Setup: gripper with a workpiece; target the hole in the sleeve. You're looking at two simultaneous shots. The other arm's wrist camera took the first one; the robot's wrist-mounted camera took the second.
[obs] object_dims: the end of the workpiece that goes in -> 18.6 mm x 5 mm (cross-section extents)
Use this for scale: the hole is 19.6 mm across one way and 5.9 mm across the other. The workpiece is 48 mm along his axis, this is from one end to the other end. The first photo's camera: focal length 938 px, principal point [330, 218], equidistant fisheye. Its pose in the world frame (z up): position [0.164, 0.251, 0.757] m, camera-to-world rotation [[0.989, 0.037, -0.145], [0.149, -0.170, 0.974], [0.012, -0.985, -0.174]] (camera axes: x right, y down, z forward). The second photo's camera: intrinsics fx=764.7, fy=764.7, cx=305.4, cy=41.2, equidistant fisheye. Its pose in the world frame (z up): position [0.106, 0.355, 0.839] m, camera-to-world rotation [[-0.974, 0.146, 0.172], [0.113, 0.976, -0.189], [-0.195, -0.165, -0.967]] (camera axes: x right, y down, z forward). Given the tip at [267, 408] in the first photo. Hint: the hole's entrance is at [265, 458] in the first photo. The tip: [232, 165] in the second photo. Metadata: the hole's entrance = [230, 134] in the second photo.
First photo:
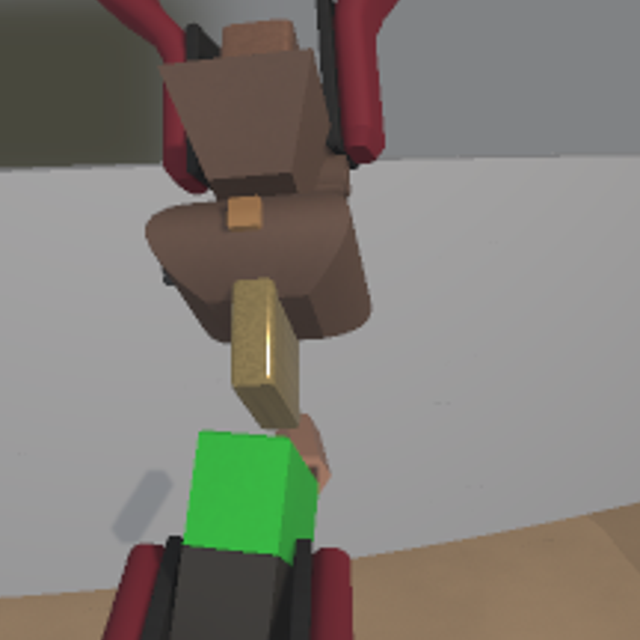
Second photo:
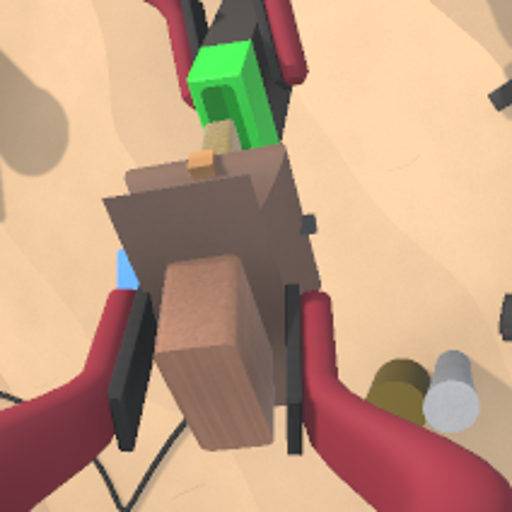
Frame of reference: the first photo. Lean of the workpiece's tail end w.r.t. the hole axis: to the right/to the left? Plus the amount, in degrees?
Left, 7 deg
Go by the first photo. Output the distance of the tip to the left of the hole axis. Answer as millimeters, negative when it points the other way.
0.4
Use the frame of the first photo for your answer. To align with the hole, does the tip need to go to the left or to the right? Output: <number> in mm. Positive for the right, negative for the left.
0.4
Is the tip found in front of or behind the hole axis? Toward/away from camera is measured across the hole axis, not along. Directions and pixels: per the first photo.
Behind
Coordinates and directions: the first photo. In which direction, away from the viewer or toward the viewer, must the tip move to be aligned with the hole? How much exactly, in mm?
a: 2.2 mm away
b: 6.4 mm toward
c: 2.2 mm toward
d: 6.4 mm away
c
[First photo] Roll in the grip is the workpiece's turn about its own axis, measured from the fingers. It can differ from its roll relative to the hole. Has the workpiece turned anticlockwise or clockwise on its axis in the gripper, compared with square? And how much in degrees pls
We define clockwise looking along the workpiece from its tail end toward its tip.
Anticlockwise, 11 deg
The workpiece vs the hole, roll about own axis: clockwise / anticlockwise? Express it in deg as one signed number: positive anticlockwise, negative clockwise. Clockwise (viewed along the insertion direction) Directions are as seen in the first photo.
-1
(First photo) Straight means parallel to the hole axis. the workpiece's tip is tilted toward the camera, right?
yes
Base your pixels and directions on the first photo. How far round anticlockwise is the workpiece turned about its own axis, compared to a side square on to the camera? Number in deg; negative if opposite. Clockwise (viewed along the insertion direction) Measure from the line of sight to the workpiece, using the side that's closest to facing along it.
-11
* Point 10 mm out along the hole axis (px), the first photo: [275, 373]
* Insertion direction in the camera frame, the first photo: [-0.10, 0.89, -0.45]
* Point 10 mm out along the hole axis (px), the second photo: [220, 169]
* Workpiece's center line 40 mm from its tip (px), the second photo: [220, 350]
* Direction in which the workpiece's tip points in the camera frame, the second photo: [-0.04, -0.45, 0.89]
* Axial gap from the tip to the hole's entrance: 6.3 mm
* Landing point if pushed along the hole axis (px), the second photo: [238, 144]
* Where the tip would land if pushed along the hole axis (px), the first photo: [261, 461]
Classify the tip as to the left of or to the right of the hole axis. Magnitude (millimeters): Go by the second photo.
Right, 1.7 mm
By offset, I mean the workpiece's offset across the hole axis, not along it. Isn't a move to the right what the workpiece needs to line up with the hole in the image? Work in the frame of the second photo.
No
